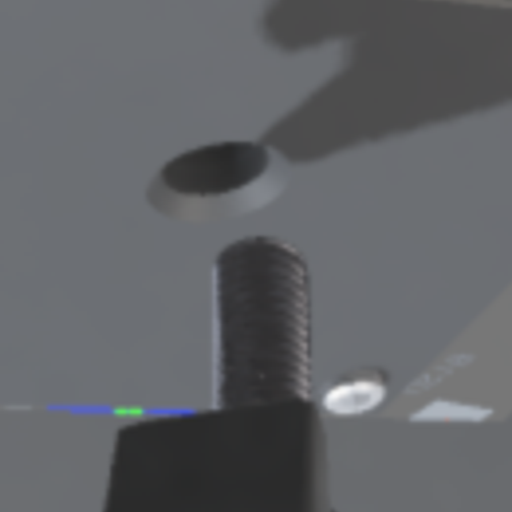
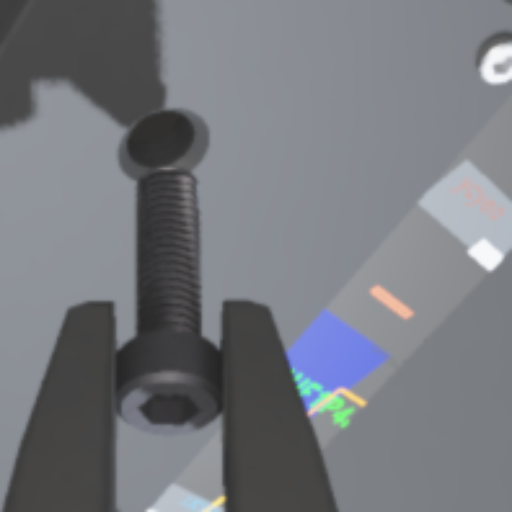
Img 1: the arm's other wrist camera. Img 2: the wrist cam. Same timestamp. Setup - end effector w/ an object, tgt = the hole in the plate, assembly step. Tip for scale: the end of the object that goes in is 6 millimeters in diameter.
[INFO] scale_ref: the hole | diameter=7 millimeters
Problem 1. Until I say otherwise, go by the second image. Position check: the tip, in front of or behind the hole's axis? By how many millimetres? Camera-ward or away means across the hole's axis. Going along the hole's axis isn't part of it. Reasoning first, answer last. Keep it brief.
The second image: tip at (167, 185), hole at (164, 147)
The first image: tip at (260, 267), hole at (219, 183)
Let g be the gap along the axis, d the offset away from the second image's camera, and s the offset to the right in the second image
s ≈ -1.2 mm
In the second image it looks 3.4 mm out along the axis: 0.67 g + 0.75 d = 3.4
In the first image it looks 1.5 mm across the axis (right is positive): -0.91 d + 0.41 s = 1.5
Solving: g = 7.5 mm, d = -2.2 mm
Answer: In front, 2.2 mm

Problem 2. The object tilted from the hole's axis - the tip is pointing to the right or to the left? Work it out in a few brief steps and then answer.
Tip at (167, 185)
20 mm back along its center line: (168, 358)
If it were straight, that would be at (233, 334)
The difference has a component of 69.0 px to the left
At about 11.71 px/mm, that's 69.0 / 11.71 = 5.9 mm
Its tail end leans asin(5.9 / 20) = 17° that way, so its tip points to the right
Answer: Right

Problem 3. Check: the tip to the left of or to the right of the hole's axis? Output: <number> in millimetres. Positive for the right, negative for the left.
-1.2
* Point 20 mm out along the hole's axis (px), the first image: (275, 468)
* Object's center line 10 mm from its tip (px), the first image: (262, 394)
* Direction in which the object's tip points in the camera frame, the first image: [0.00, -0.84, 0.55]
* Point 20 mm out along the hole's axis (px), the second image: (225, 284)
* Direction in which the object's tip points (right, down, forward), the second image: [0.00, -0.84, 0.55]
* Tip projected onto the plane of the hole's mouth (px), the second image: (146, 136)
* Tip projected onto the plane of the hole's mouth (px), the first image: (239, 162)
